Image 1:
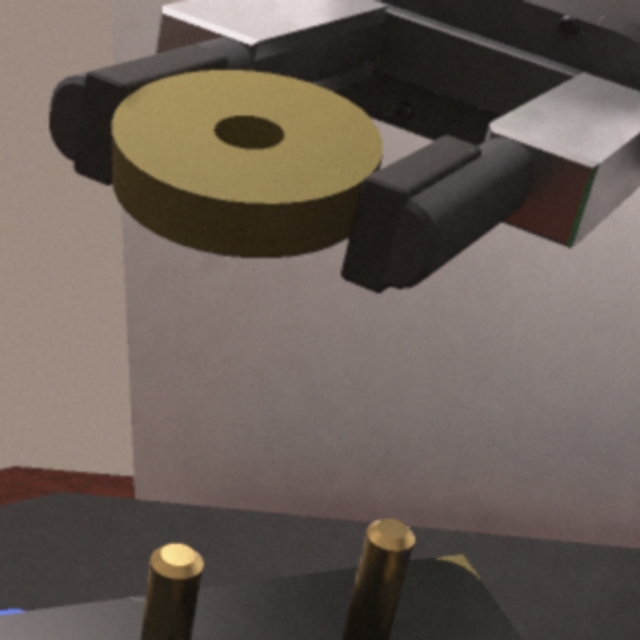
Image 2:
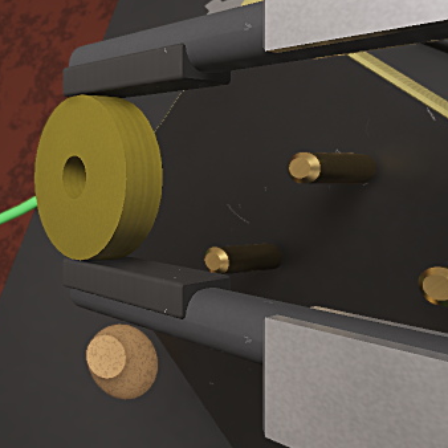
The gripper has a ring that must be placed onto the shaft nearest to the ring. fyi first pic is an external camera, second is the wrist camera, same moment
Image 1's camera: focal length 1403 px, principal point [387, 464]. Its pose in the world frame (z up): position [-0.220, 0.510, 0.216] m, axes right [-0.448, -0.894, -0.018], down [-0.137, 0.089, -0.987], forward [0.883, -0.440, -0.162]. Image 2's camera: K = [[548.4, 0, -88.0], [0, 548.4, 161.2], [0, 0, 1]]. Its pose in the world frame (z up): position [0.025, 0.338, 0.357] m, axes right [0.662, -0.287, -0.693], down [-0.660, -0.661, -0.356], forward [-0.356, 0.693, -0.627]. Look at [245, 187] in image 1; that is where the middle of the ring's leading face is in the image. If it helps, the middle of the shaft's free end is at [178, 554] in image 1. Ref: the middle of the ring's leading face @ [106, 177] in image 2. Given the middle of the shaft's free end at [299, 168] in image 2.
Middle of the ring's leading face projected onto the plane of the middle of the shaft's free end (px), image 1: [190, 561]
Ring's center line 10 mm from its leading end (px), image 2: [74, 177]
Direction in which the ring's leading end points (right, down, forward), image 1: [-0.12, 0.75, 0.65]
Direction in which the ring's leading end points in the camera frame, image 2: [0.96, 0.02, 0.26]
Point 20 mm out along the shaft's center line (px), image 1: [189, 474]
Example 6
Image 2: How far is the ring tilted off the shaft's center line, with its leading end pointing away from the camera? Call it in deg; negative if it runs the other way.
-8
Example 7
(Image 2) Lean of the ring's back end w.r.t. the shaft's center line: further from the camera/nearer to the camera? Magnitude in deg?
Further, 8°
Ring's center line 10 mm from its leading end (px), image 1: [249, 133]
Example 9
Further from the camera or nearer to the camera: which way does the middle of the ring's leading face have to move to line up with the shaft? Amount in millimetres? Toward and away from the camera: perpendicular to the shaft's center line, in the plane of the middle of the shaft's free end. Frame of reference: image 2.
Nearer, 0.4 mm
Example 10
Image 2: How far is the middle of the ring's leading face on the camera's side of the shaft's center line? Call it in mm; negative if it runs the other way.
-0.4
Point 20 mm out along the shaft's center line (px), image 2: [258, 167]
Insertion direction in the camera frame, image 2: [0.92, 0.01, 0.39]
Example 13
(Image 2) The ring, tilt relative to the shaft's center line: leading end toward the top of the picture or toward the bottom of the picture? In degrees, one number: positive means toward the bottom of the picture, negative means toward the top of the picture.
1
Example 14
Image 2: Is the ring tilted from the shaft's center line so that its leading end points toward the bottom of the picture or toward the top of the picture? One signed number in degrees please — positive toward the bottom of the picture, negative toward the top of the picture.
1
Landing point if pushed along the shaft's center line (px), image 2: [298, 177]
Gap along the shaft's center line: 81.2 mm
